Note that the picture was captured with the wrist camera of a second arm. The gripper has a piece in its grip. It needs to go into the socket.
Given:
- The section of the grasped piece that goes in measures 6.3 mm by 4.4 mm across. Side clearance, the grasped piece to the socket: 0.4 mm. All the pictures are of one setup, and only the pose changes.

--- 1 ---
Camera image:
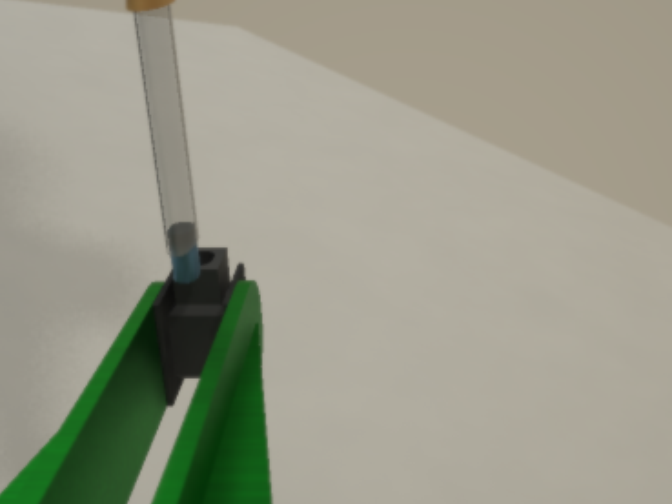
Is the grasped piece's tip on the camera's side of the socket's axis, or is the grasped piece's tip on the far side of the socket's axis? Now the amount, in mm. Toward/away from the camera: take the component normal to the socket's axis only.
Camera's side, 10 mm

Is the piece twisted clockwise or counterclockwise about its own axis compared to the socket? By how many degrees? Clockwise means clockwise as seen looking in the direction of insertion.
Clockwise, 2°

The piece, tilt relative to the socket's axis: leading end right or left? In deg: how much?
Right, 1°

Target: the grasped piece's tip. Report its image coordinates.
[187, 276]

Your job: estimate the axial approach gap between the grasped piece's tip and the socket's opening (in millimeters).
1 mm

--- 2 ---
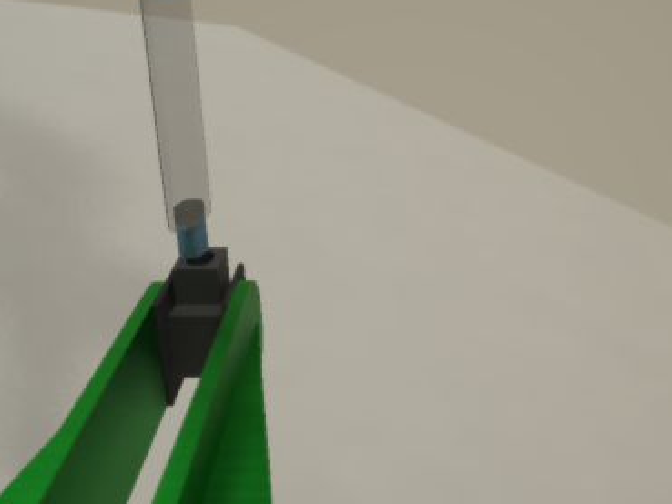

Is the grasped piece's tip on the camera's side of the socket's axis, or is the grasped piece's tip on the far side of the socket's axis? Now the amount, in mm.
Camera's side, 4 mm

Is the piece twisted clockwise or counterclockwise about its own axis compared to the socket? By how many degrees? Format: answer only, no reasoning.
Clockwise, 21°

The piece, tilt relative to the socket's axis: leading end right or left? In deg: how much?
0°

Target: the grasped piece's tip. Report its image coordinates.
[193, 251]

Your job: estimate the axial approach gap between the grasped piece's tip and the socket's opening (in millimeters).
3 mm

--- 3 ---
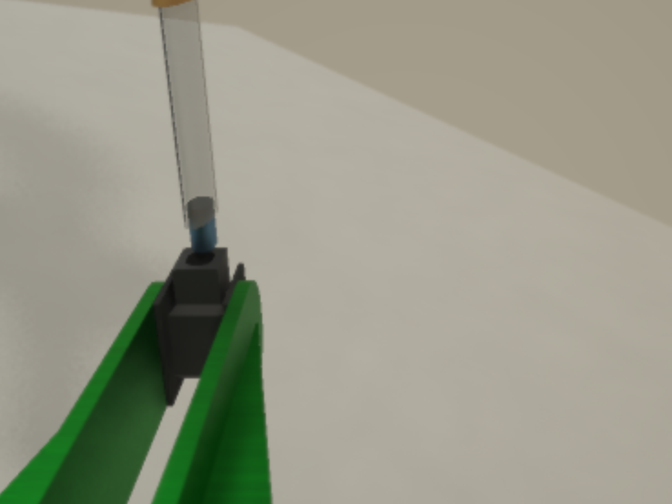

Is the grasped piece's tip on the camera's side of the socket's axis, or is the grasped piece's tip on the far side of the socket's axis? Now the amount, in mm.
Far side, 5 mm

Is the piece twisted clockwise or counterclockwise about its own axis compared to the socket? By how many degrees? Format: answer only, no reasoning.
Clockwise, 11°

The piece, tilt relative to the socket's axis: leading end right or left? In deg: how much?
0°

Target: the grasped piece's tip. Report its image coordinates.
[204, 246]

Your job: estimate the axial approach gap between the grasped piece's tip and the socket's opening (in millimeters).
0 mm

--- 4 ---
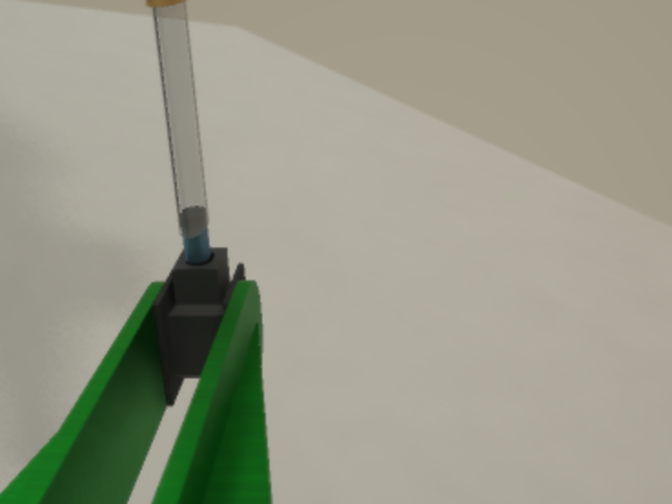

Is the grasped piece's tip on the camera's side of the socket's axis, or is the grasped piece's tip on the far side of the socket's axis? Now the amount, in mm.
0 mm

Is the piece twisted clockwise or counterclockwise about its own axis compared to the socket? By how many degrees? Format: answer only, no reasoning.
Clockwise, 1°

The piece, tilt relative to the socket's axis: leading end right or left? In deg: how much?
0°

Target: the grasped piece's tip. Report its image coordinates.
[198, 257]

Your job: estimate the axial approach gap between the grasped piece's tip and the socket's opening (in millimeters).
0 mm

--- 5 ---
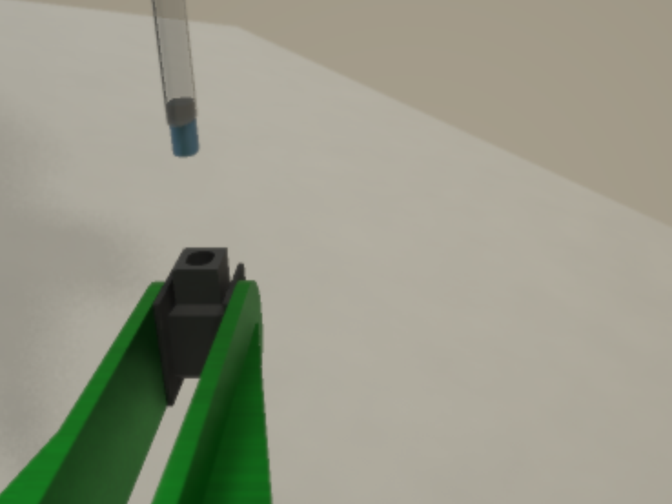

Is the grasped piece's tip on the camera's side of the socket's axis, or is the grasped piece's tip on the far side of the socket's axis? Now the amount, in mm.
0 mm

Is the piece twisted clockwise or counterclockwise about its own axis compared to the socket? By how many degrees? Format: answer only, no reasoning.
0°

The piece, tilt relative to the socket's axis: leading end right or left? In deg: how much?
0°

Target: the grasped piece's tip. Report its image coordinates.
[186, 152]

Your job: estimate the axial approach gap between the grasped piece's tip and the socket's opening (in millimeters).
21 mm

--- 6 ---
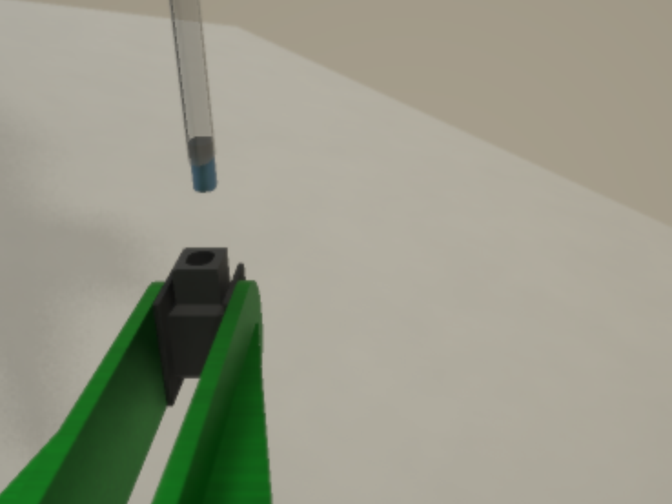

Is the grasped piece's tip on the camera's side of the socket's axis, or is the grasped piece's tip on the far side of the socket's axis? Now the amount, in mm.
Far side, 8 mm

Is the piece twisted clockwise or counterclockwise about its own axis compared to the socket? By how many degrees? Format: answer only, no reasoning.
Counterclockwise, 3°

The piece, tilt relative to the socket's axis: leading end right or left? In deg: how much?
0°

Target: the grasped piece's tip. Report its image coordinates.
[205, 187]

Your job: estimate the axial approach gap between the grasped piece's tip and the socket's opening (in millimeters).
12 mm

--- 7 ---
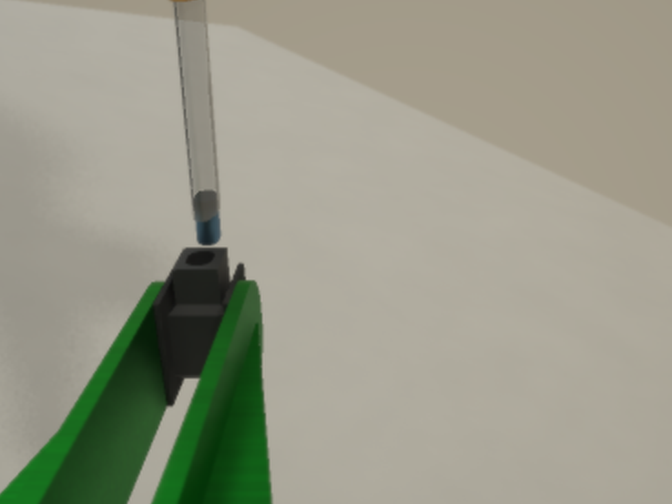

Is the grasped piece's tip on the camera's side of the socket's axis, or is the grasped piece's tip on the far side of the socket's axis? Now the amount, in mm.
Far side, 9 mm

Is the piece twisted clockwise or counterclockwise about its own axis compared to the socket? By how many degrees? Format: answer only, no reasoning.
Clockwise, 1°

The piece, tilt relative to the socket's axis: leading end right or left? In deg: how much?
Left, 1°

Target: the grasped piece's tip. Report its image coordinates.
[209, 239]

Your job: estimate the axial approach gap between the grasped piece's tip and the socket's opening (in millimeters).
0 mm

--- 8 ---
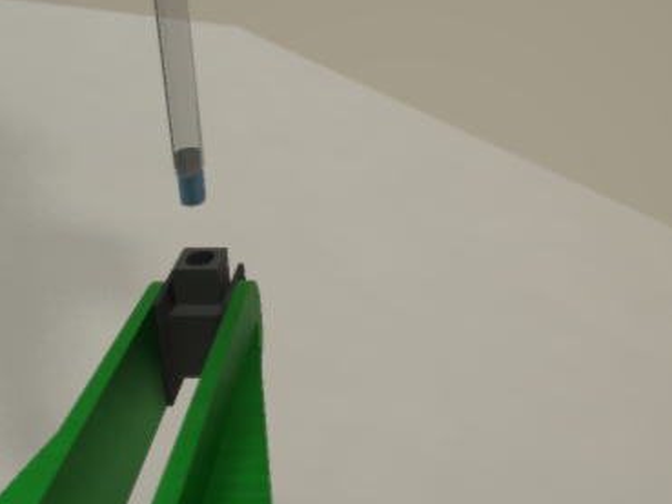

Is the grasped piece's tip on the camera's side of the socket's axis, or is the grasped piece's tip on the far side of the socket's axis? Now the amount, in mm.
0 mm

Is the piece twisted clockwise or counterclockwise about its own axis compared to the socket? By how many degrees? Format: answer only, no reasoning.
0°

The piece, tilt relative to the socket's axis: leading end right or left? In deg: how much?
0°

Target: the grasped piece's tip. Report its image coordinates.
[193, 200]

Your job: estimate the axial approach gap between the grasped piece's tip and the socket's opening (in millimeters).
12 mm
